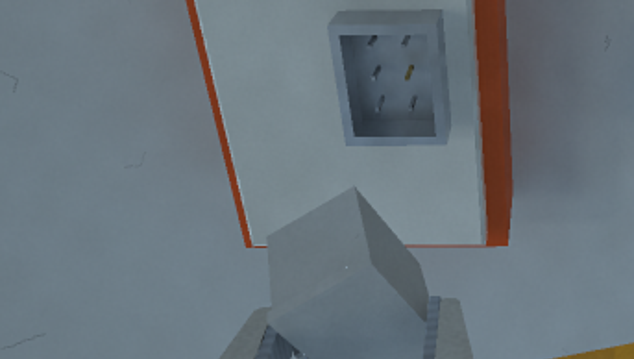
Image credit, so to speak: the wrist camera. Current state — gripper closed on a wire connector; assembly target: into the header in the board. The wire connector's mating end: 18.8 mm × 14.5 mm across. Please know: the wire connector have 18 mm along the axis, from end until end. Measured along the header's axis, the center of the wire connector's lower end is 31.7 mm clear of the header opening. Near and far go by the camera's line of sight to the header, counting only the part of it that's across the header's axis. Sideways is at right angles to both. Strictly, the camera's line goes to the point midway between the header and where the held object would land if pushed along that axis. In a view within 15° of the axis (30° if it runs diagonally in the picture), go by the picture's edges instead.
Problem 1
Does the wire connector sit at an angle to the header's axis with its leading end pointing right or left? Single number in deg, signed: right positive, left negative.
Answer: -20
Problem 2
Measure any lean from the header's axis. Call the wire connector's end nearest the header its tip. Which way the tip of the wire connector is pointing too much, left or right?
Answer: It points too much to the left.
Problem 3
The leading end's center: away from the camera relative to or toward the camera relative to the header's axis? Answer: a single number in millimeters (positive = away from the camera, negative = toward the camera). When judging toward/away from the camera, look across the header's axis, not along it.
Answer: 12.3
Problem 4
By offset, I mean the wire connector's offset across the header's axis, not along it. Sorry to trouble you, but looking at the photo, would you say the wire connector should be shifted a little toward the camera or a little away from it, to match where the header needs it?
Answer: toward
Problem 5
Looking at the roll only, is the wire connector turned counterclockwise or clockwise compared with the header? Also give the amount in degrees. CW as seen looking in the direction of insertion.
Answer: counterclockwise, 24 degrees
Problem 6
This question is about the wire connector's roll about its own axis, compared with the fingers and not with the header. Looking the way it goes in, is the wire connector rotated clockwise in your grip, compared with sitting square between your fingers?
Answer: No
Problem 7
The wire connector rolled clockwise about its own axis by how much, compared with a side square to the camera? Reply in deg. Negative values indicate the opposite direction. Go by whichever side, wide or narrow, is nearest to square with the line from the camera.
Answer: -25
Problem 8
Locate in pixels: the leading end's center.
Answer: (346, 249)
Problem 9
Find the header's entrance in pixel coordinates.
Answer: (389, 87)
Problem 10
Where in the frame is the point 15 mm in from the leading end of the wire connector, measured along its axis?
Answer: (360, 320)
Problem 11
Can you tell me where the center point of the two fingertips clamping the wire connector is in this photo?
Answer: (362, 318)
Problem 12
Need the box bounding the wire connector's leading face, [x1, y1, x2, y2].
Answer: [266, 184, 419, 307]
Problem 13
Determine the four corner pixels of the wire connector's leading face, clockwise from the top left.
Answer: (266, 235), (354, 184), (419, 261), (339, 307)
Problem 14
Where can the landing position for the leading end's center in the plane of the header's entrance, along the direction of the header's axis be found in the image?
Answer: (385, 151)
